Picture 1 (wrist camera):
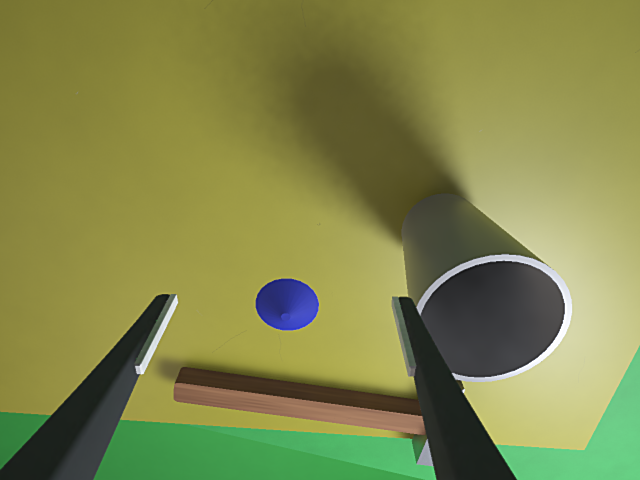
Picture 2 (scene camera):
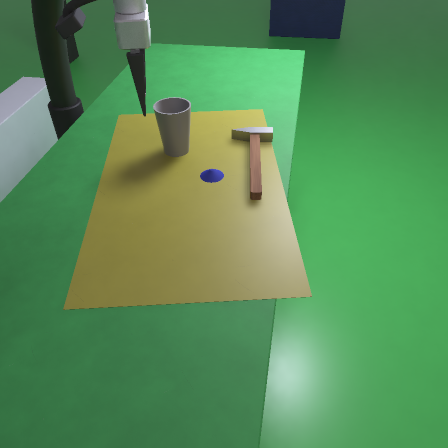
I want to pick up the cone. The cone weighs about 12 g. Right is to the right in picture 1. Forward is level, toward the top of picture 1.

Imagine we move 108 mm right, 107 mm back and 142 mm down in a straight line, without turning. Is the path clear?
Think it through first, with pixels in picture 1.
Path of the gripper's tip: (284, 299) to (445, 309)
Height above the table: 168 mm to 27 mm
After 148 mm, a finger hits the cup at (522, 367).
Answer: No
